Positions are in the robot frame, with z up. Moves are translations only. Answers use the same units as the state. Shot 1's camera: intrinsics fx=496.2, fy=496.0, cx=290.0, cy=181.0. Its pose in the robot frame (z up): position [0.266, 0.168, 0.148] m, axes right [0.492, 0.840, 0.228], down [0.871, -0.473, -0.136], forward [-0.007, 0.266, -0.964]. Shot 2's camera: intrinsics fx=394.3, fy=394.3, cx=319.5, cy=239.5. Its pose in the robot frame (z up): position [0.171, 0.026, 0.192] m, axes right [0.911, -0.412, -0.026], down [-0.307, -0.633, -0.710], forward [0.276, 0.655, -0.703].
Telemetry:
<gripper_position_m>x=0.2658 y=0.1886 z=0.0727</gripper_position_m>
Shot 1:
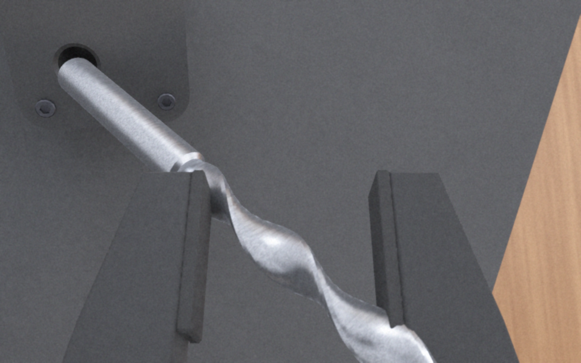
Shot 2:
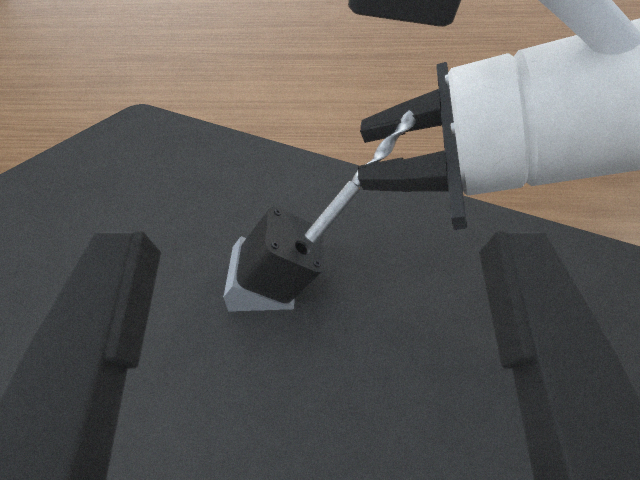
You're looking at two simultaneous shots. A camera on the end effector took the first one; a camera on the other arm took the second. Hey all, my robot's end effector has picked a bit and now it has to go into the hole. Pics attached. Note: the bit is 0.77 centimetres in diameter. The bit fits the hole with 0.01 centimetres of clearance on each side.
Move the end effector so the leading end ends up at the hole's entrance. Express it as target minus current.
x=-0.0034 y=0.0014 z=-0.0052
